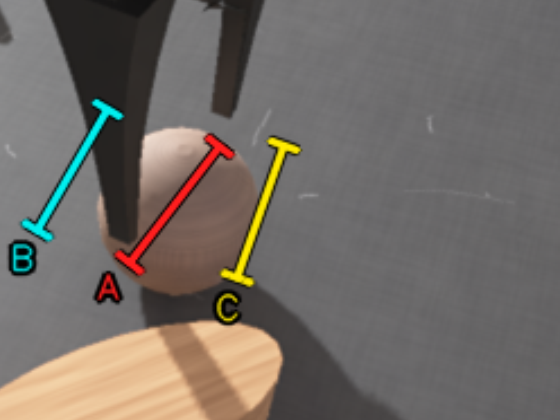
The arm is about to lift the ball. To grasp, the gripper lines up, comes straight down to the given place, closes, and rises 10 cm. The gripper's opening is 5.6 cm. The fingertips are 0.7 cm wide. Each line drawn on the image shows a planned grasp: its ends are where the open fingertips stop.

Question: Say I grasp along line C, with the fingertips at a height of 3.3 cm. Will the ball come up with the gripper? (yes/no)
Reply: no
